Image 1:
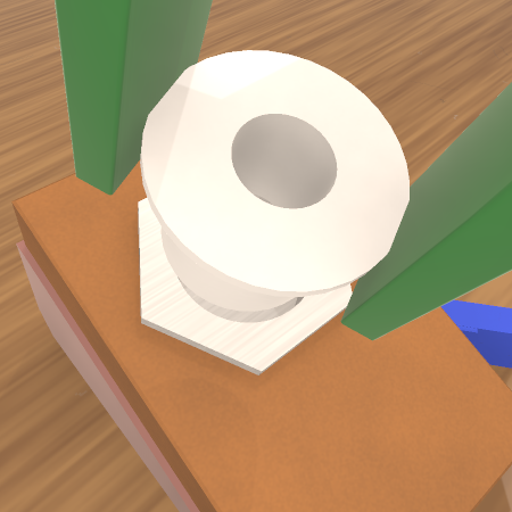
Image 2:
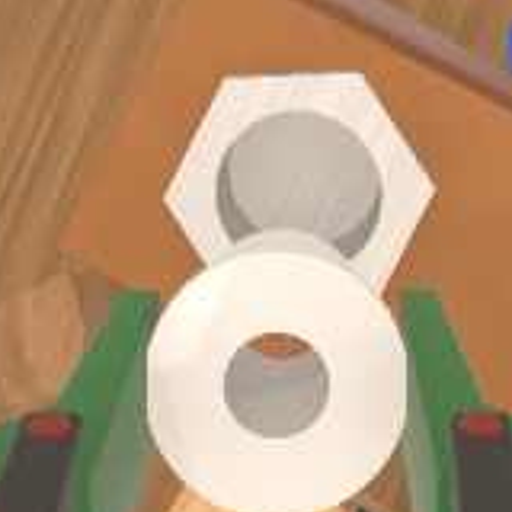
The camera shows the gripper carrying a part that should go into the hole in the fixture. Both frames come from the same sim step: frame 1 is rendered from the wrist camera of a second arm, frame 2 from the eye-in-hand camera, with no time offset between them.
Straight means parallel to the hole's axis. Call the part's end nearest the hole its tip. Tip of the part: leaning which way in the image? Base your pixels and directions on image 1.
Left
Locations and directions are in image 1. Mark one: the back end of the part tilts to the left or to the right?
right
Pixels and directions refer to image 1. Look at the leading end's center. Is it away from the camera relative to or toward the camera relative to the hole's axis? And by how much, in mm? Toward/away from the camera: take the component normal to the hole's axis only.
toward, 10.6 mm
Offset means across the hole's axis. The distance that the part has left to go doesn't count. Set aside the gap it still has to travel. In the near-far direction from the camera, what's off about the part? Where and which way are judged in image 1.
It's too near the camera.
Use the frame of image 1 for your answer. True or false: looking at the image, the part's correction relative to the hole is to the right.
True
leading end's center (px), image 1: (245, 231)
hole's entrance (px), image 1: (247, 252)
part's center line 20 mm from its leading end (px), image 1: (277, 173)
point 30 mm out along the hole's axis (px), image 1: (276, 182)
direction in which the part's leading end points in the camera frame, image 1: [-0.34, 0.46, 0.82]
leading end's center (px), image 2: (281, 314)
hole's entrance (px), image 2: (298, 193)
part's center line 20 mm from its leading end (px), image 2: (277, 372)
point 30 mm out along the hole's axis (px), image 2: (283, 249)
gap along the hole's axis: 28.9 mm
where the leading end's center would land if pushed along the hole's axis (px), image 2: (296, 251)
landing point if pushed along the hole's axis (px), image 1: (222, 292)
